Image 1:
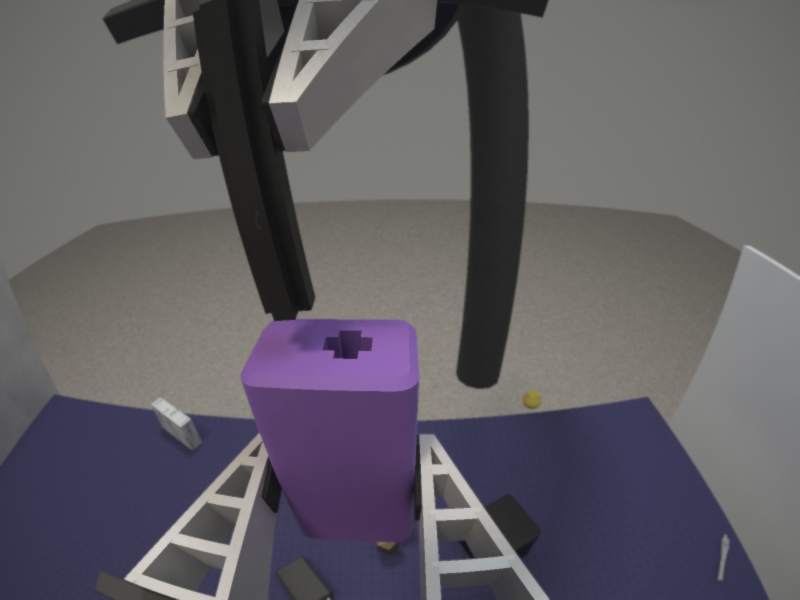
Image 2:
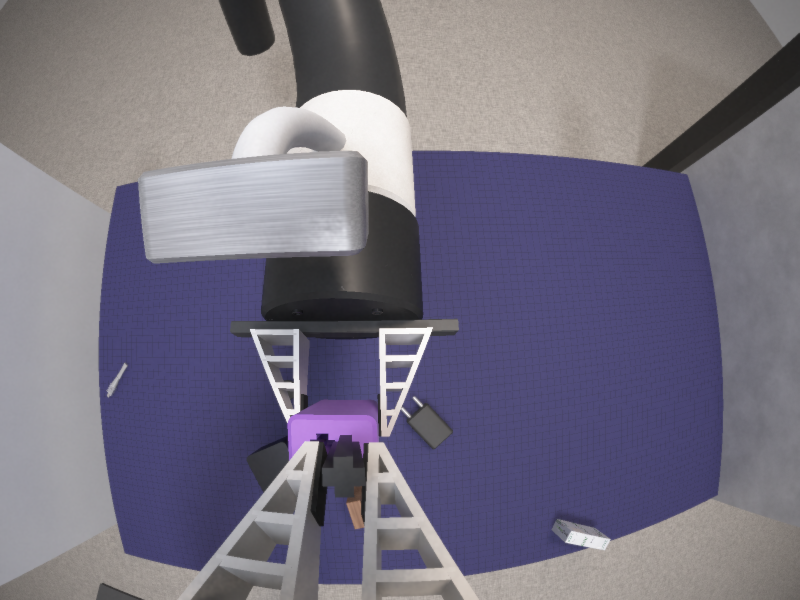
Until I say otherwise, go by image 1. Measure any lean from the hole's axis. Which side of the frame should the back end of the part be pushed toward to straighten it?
Right
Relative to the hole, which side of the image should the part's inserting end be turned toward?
Left
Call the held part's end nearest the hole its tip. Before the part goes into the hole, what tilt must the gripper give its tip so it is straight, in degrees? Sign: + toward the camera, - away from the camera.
+4°
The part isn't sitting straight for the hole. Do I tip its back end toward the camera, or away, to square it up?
Away
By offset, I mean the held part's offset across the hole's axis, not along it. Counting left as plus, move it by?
-9.6 mm
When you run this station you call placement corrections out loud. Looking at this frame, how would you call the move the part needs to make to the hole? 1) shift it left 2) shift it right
2
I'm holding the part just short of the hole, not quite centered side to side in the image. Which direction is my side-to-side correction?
Rightward.
